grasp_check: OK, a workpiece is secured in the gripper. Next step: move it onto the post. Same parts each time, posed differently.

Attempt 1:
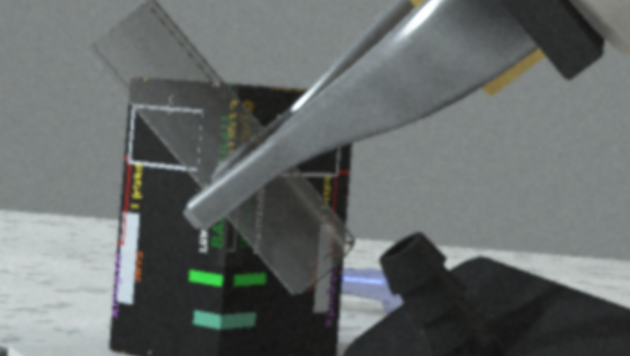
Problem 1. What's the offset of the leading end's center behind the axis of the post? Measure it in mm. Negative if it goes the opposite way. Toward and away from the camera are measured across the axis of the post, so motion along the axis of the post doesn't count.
6
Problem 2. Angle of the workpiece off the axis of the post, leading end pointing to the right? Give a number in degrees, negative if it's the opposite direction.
7
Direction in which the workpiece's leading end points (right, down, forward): [0.63, 0.77, 0.10]
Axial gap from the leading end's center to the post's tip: 3 mm

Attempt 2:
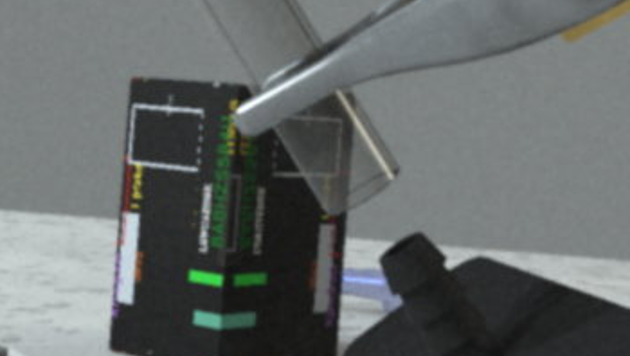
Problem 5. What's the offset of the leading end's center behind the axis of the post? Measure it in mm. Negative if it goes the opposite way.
0
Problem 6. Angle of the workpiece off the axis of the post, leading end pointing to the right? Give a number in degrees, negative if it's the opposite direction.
-1
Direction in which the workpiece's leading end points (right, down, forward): [0.51, 0.85, 0.12]
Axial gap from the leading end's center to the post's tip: 11 mm

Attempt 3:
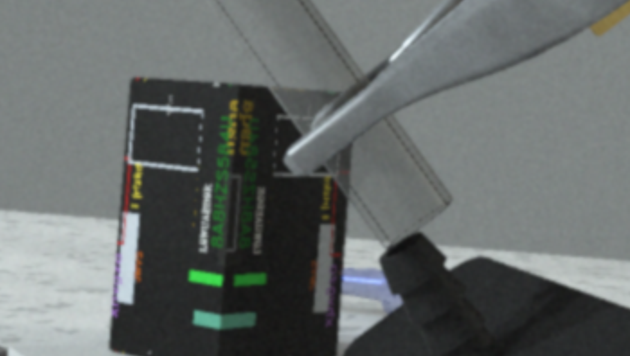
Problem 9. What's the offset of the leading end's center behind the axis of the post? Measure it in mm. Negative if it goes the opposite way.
-2
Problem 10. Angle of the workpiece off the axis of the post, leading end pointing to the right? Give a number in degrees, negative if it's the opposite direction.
3
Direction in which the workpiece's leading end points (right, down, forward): [0.58, 0.81, -0.02]
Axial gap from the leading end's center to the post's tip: 2 mm

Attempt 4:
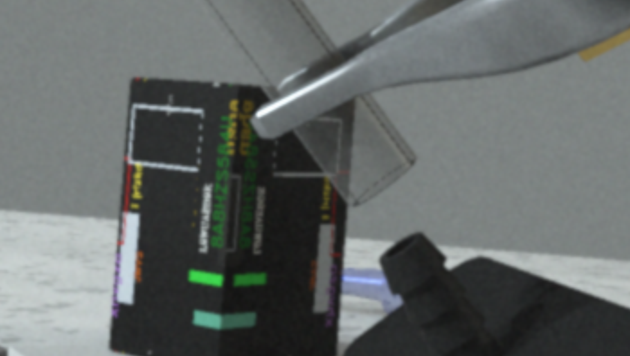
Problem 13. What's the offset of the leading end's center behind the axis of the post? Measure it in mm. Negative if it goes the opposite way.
6
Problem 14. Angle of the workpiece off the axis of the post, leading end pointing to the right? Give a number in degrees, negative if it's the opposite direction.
3
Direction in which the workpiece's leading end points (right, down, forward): [0.59, 0.81, 0.05]
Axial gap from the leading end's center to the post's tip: 9 mm

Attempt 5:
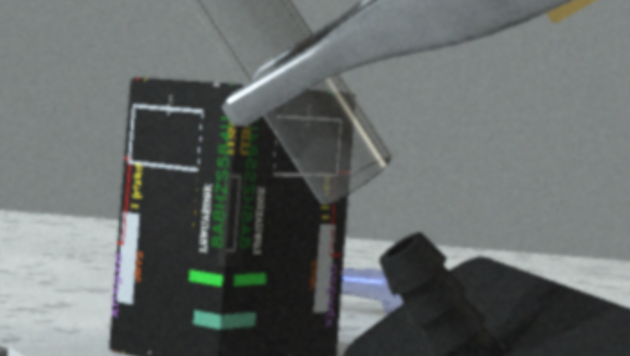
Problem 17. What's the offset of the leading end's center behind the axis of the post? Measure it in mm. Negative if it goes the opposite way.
0
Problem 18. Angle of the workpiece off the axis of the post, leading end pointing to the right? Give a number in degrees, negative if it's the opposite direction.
0
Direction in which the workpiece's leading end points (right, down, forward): [0.53, 0.84, 0.12]
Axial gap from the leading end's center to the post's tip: 13 mm

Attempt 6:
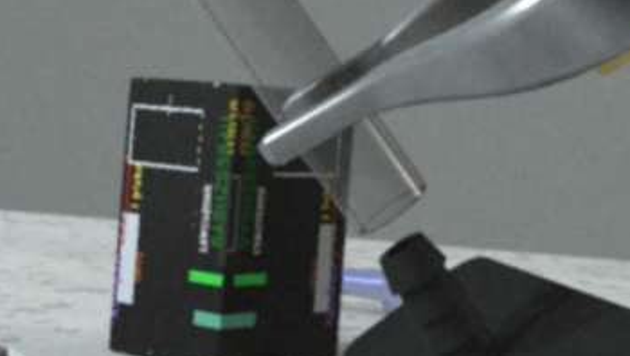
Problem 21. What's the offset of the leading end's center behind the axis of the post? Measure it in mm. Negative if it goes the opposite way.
-1
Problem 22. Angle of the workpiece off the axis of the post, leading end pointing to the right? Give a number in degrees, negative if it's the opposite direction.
2
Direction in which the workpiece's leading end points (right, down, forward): [0.57, 0.82, 0.10]
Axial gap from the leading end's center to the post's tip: 6 mm
